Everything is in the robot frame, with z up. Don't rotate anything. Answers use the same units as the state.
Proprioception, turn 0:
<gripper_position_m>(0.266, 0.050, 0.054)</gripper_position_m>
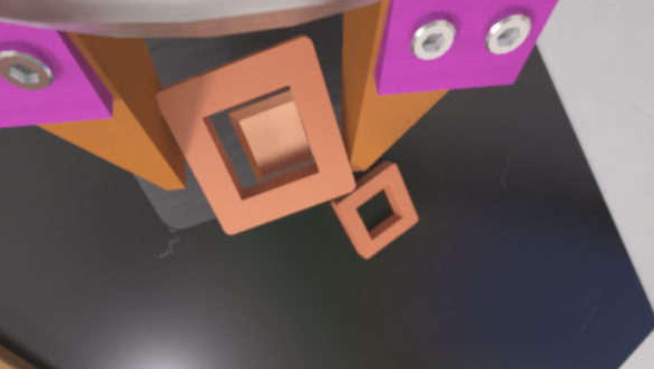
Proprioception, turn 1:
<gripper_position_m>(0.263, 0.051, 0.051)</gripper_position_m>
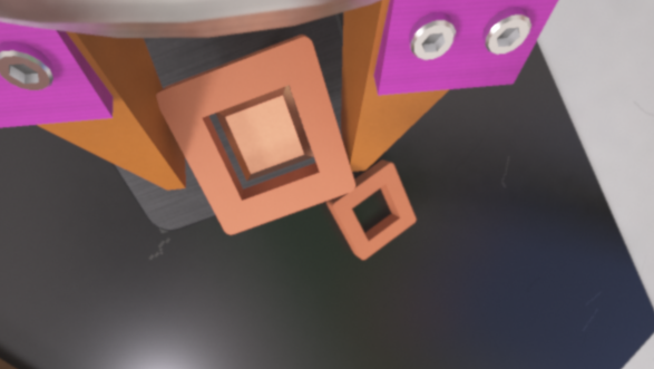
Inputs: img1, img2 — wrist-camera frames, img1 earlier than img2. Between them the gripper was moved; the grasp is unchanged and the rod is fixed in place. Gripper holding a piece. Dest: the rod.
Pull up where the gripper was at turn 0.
(0.266, 0.050, 0.054)

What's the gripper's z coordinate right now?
0.051

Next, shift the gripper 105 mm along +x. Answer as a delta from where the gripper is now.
(0.105, 0.000, 0.000)
